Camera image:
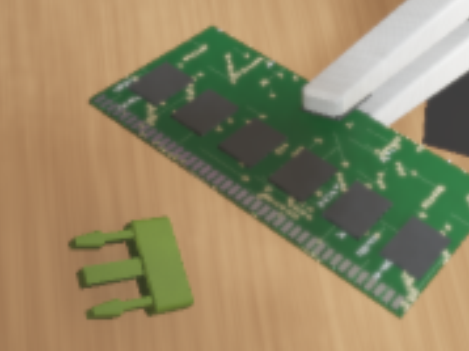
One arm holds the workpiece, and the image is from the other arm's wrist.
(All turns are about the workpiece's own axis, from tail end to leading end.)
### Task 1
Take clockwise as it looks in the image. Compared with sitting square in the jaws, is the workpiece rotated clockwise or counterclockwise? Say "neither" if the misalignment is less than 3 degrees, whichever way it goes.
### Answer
clockwise

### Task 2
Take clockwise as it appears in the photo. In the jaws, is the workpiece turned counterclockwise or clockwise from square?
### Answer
clockwise
